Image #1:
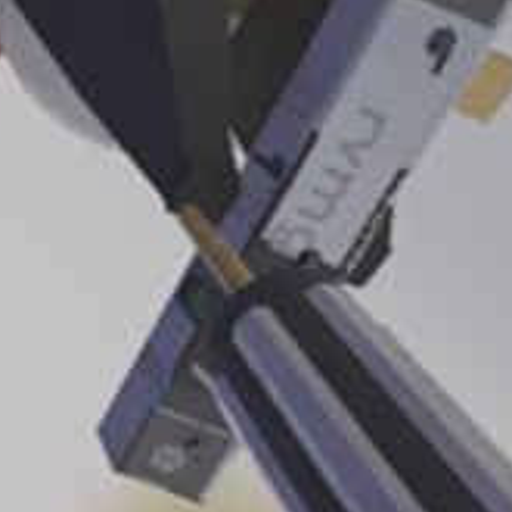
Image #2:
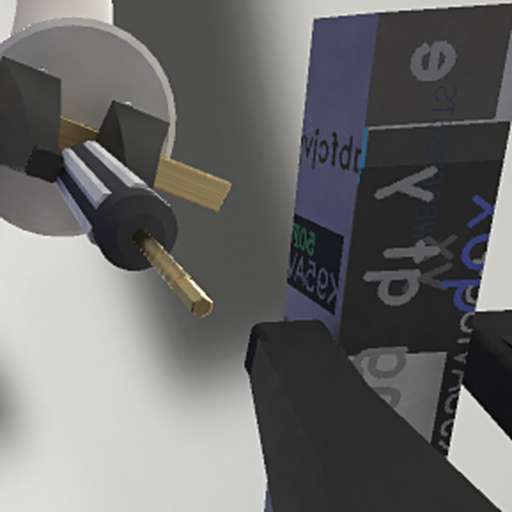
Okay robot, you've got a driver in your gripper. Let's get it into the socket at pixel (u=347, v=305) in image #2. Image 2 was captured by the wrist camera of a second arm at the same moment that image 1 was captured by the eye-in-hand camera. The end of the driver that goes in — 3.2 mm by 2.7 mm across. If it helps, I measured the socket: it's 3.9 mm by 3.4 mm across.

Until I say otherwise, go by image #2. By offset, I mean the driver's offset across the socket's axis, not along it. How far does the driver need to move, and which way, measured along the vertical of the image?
1.4 mm toward the top

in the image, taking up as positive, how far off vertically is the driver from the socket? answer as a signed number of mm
-1.4 mm

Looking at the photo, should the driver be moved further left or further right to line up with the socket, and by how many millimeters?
Further right, 18.5 mm

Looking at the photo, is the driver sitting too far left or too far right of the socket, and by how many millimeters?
Too far left, 18.5 mm

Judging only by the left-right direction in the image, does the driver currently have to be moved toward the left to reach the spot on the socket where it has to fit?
No

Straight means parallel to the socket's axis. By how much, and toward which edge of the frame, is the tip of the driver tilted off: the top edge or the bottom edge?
2° toward the bottom edge

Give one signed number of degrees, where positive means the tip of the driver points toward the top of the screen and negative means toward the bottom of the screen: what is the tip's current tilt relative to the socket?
-2

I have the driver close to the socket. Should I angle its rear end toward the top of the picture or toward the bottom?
Bottom
